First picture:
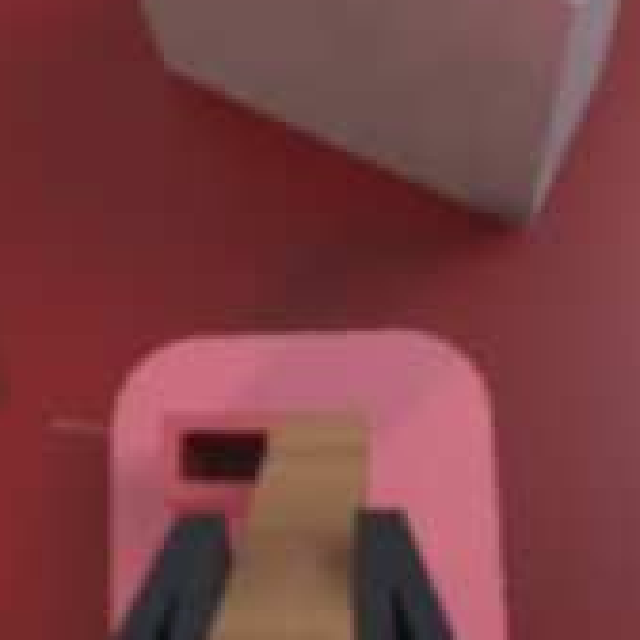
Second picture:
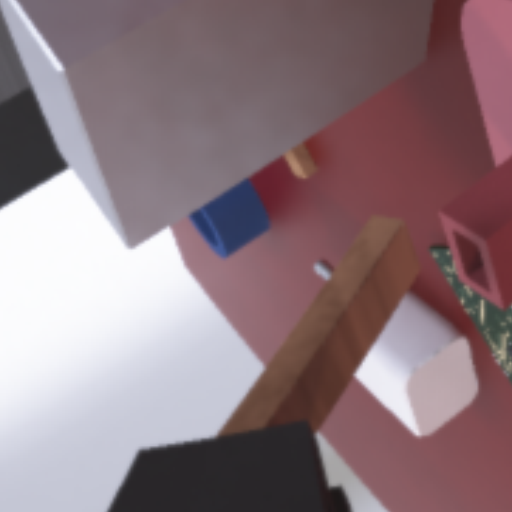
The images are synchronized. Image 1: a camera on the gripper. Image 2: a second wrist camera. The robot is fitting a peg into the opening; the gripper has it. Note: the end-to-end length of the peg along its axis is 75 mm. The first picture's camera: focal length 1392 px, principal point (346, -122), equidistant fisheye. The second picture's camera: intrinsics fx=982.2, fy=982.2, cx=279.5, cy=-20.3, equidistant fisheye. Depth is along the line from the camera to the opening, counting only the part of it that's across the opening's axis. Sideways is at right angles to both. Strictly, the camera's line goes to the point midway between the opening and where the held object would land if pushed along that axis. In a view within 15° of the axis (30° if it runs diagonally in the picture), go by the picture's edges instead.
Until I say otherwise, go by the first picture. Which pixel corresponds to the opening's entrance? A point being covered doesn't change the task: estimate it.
(224, 456)
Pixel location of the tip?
(322, 436)
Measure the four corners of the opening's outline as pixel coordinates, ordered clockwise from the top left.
(179, 431), (269, 429), (270, 480), (179, 482)
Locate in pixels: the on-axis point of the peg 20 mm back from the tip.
(311, 504)
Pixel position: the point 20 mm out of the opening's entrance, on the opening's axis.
(193, 423)
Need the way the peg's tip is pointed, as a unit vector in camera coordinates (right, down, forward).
[0.03, 0.12, 0.99]
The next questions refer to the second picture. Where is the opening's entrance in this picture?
(471, 261)
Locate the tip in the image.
(396, 243)
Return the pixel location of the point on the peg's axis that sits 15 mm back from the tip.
(336, 334)
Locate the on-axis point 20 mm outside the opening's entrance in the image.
(350, 352)
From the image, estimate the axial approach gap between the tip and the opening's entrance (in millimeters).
9.1
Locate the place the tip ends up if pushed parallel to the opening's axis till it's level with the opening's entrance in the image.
(453, 201)
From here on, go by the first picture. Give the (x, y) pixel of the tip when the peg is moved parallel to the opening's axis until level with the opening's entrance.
(328, 450)
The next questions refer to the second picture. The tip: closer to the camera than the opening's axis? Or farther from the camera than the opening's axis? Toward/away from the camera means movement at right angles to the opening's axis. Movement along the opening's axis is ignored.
closer
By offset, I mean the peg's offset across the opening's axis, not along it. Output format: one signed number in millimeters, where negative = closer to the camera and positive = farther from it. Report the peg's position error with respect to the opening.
-7.4
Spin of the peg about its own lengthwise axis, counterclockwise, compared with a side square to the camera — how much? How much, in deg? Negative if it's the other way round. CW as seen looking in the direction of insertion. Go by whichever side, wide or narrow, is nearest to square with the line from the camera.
+36
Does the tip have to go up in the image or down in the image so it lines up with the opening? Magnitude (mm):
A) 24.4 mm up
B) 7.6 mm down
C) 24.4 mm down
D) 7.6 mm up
B
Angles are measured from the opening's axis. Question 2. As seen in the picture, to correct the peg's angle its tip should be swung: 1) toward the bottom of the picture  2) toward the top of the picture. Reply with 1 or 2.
1
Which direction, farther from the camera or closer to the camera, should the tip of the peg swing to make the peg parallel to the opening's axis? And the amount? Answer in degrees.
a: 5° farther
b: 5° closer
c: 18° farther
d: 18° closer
d
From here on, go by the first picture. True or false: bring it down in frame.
True
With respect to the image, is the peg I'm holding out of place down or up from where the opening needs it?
up
